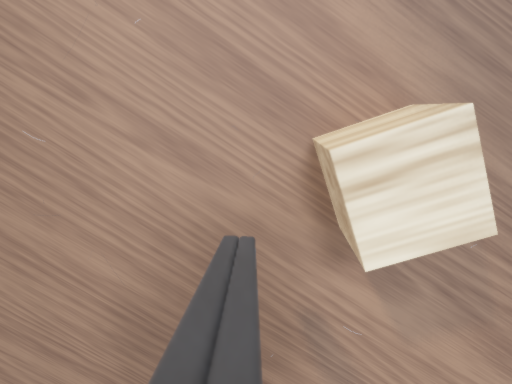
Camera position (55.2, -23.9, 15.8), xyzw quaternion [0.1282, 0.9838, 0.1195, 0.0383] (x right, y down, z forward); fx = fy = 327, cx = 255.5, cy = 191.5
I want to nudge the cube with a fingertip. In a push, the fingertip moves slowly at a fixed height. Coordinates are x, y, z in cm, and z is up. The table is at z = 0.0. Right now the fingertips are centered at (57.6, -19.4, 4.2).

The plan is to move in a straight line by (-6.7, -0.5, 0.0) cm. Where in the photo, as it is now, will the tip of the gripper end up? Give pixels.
(414, 187)

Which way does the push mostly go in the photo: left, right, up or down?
right

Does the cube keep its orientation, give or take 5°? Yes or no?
Yes
